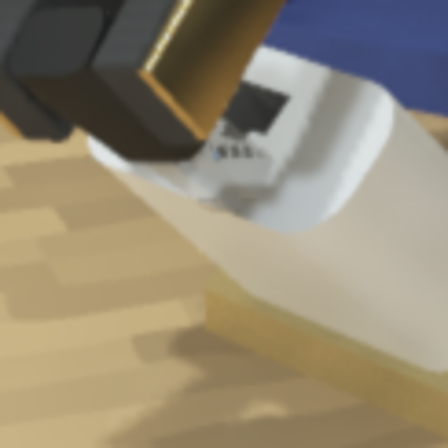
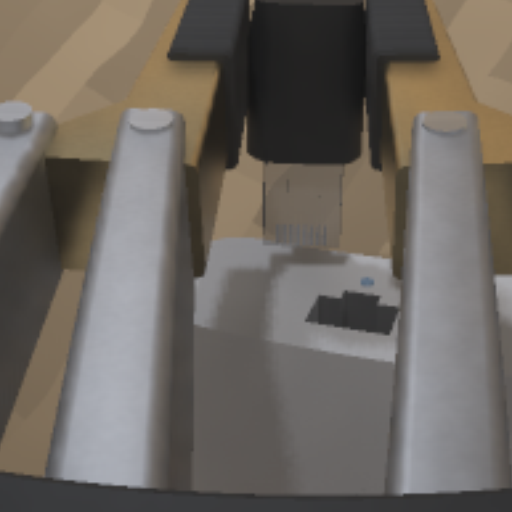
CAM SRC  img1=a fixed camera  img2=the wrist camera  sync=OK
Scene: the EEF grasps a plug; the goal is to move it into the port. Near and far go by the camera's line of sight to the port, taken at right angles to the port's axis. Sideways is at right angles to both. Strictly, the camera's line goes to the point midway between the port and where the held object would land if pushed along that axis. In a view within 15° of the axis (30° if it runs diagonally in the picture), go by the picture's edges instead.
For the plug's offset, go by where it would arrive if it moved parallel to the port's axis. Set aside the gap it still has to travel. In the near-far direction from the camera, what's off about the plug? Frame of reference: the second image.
It's too far from the camera.
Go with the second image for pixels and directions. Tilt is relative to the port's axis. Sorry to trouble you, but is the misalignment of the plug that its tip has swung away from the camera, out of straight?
No
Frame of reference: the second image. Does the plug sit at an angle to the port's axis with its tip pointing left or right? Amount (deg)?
Left, 1.1°
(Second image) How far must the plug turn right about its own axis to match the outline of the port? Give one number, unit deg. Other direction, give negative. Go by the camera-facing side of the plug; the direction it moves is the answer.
-15.3
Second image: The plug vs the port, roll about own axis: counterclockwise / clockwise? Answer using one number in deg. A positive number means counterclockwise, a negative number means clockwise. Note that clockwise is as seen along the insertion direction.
15.3
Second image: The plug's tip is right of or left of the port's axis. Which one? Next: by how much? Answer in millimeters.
Left, 7.8 mm
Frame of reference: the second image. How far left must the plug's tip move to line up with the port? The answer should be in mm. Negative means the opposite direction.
-7.8
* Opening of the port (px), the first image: [252, 106]
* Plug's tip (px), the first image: [238, 179]
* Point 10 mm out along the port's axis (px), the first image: [213, 68]
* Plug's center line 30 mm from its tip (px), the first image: [100, 75]
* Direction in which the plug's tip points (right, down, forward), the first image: [0.55, 0.50, 0.67]
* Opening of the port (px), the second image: [353, 314]
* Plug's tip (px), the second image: [301, 237]
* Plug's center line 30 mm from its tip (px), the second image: [307, 56]
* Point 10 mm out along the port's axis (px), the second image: [355, 258]
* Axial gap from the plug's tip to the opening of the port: 4.0 mm
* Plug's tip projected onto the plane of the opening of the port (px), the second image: [301, 259]
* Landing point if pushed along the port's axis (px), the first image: [254, 194]
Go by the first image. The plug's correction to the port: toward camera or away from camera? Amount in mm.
Away from camera, 14.1 mm.
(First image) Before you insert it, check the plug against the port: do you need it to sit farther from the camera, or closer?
Farther
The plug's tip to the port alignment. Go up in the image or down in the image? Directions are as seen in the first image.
Up
